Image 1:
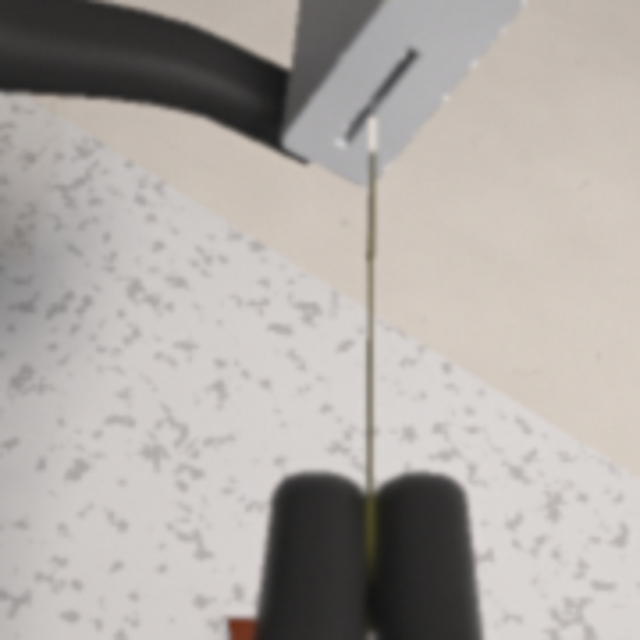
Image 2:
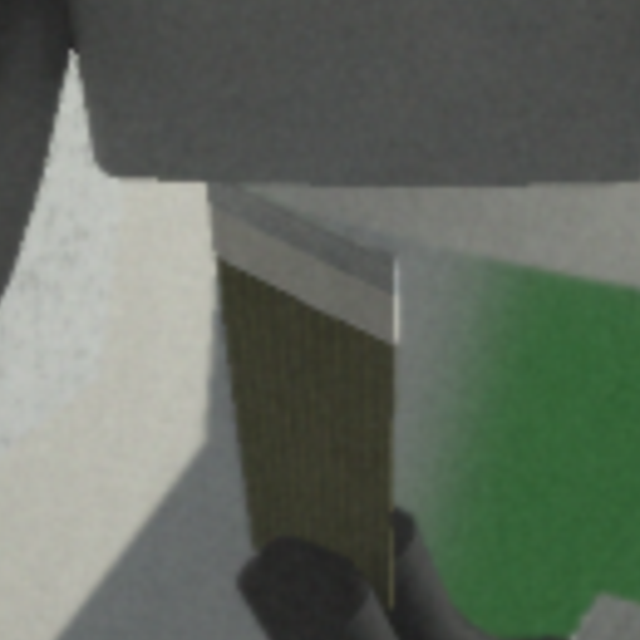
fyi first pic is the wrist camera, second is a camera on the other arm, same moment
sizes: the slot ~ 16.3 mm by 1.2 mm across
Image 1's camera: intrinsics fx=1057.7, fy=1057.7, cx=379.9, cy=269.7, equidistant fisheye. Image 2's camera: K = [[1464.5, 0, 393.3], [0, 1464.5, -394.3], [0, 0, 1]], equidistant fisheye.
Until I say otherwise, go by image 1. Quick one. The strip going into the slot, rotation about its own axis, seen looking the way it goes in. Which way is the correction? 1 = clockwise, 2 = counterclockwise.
1
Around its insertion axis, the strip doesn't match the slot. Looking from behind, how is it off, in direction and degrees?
Counter-clockwise by 31°
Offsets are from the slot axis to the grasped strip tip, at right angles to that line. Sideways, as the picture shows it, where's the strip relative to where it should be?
Too far left
